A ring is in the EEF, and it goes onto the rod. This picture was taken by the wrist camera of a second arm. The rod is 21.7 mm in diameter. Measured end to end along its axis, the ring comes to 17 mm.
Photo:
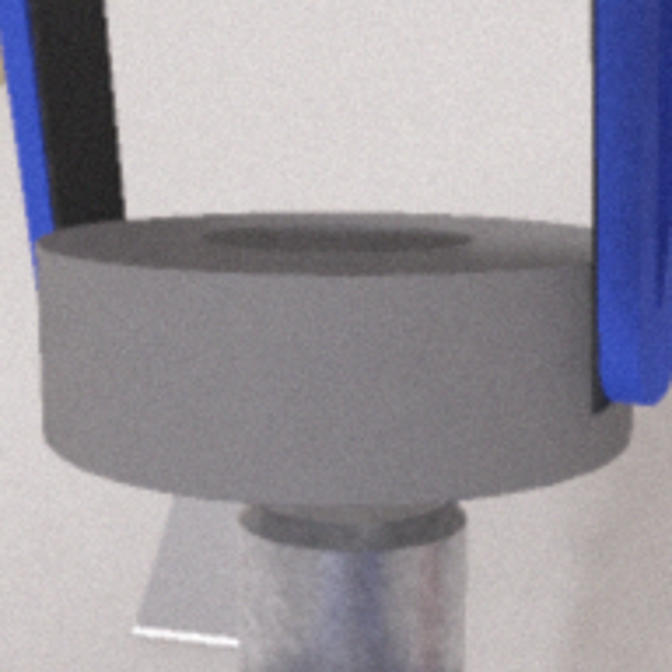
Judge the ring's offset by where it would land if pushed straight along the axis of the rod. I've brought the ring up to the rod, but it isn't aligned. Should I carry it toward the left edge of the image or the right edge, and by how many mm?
The right edge, 1.4 mm
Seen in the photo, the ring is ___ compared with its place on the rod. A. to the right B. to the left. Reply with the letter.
B
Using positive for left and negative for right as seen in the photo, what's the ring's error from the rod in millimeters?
+1.4 mm
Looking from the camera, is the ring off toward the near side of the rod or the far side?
Near side
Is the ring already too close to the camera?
Yes
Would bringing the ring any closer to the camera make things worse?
Yes
